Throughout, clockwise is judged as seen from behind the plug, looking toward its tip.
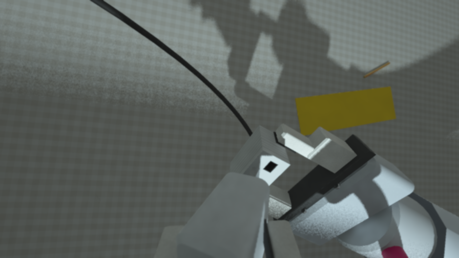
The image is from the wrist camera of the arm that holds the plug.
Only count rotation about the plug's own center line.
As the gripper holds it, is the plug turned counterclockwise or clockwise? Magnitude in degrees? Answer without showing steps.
3.5° clockwise
